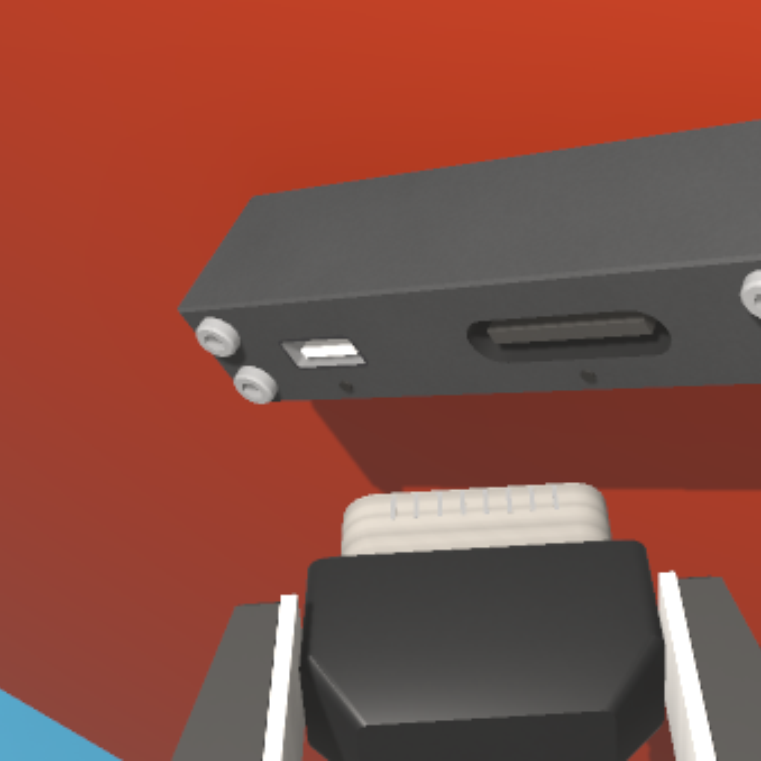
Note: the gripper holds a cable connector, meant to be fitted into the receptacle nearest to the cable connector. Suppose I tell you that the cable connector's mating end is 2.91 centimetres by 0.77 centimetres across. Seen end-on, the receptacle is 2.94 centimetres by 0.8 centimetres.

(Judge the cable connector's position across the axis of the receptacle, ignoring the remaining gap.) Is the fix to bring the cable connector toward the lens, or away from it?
Away from the lens, 2 mm.
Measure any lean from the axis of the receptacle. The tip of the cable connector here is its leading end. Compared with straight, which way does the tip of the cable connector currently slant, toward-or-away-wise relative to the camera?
Away from the camera
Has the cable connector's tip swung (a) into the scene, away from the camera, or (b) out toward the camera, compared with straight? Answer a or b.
a
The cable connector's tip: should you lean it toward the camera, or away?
toward
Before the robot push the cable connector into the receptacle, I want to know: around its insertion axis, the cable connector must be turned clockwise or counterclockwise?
Counterclockwise
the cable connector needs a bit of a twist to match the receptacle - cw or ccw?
ccw
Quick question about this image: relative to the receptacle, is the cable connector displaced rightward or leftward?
It's displaced leftward.
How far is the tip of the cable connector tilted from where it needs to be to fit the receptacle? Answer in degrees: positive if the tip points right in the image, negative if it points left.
-19°
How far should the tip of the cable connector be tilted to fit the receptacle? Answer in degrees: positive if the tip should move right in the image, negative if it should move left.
+19°
